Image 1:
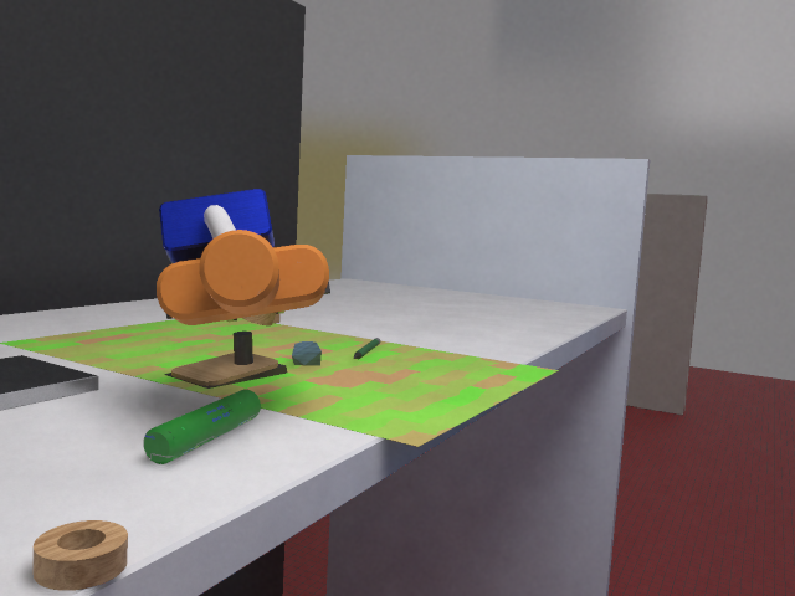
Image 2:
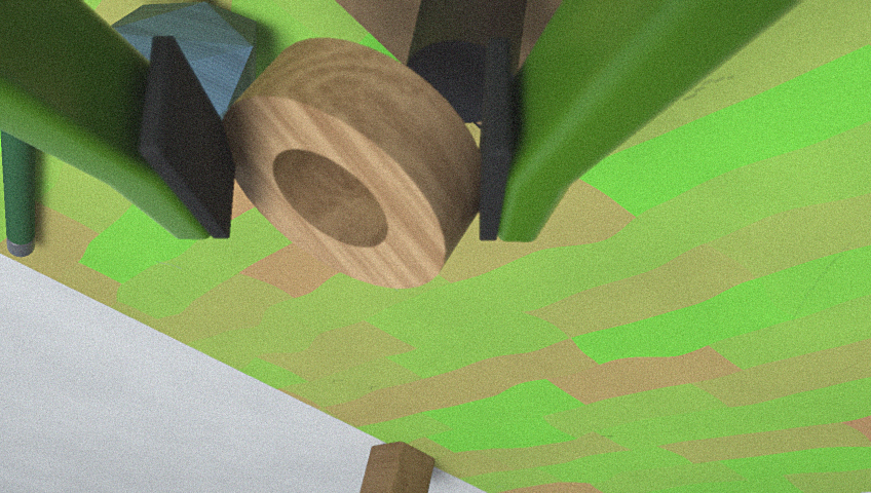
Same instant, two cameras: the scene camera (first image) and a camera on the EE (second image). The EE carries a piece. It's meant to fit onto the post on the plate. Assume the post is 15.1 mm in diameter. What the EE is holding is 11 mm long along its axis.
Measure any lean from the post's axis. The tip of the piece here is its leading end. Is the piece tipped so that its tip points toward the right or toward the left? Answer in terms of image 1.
Its tip points toward the left.
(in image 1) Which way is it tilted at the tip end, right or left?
left
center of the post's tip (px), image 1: [242, 333]
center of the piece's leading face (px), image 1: [253, 318]
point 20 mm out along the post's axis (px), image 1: [241, 309]
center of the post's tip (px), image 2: [459, 83]
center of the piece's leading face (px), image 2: [376, 140]
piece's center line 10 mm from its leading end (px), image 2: [334, 194]
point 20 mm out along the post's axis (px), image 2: [438, 199]
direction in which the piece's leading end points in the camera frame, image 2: [0.48, -0.72, 0.50]
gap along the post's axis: 12 mm
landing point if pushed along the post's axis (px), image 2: [392, 74]
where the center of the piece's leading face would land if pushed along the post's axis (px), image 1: [254, 333]
